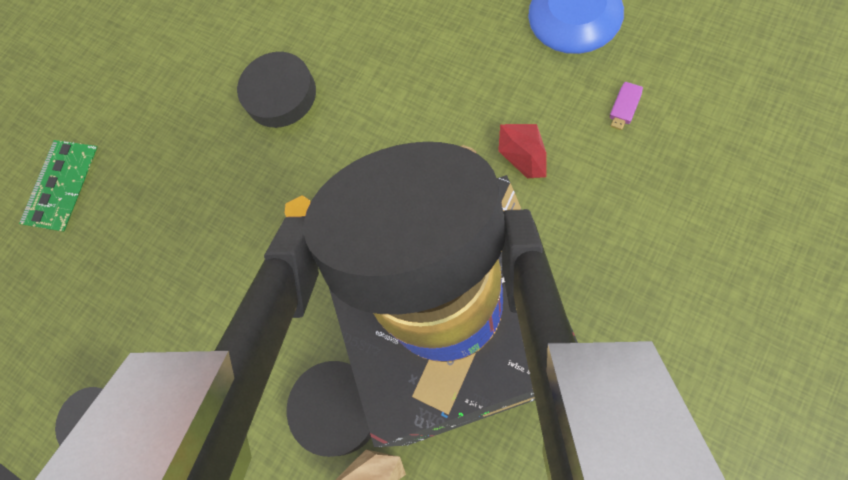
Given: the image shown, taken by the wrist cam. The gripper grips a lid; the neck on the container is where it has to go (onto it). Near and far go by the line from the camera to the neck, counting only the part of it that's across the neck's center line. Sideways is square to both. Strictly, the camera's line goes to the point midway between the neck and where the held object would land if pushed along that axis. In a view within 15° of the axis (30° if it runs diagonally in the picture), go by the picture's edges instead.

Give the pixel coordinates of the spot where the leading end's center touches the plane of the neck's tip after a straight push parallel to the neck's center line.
[429, 276]

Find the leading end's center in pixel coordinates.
[412, 240]

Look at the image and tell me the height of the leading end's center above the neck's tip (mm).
41.6

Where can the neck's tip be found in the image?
[422, 256]

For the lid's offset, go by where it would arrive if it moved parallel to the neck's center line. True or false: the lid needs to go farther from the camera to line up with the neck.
True

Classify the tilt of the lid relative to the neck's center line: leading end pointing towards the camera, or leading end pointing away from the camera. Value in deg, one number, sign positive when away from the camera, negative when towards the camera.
-28

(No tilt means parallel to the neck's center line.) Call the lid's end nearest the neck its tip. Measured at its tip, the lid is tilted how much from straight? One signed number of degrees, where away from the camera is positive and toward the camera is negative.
-28°

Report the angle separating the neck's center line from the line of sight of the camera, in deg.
18

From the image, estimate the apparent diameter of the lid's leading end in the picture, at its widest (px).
190

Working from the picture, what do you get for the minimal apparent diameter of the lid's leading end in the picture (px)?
126

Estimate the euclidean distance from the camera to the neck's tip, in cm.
22.5 cm

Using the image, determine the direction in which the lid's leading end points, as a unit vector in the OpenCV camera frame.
[0.22, 0.72, 0.66]

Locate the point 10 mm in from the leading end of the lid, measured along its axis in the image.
[403, 216]
